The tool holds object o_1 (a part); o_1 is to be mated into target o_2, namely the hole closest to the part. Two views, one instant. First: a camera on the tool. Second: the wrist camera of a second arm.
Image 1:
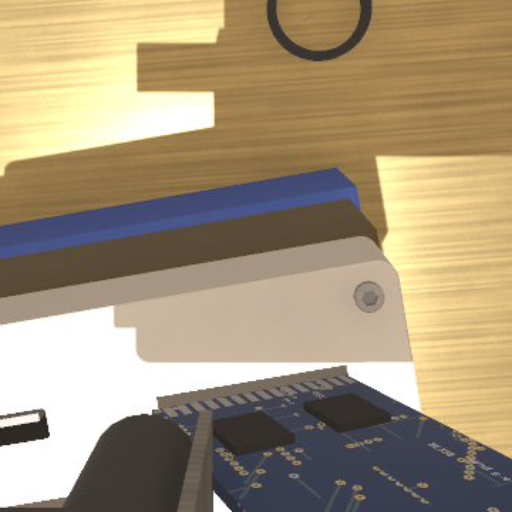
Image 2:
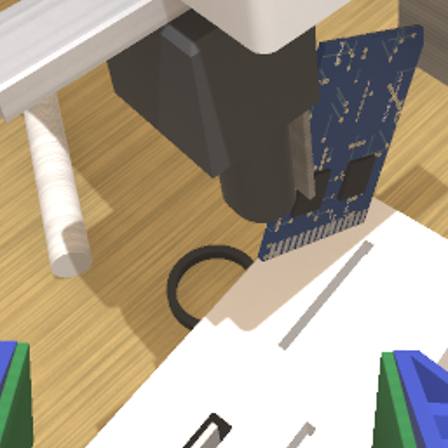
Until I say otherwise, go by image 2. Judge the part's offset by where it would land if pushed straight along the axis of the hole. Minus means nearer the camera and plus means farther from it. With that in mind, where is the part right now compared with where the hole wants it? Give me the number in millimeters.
+4 mm

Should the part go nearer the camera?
Yes

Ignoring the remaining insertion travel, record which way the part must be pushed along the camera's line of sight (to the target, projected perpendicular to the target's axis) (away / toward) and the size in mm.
Toward, 4 mm

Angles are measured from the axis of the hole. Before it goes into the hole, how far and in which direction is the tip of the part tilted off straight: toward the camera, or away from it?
22° toward the camera

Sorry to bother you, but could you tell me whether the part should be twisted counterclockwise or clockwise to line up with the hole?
Counterclockwise

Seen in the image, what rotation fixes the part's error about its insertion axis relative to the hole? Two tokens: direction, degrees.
anticlockwise 10

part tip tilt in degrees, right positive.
-16

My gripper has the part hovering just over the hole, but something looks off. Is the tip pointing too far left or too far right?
Too far left.

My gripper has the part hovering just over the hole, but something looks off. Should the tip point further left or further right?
Further right.

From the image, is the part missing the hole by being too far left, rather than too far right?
Yes

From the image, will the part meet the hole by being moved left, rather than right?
No
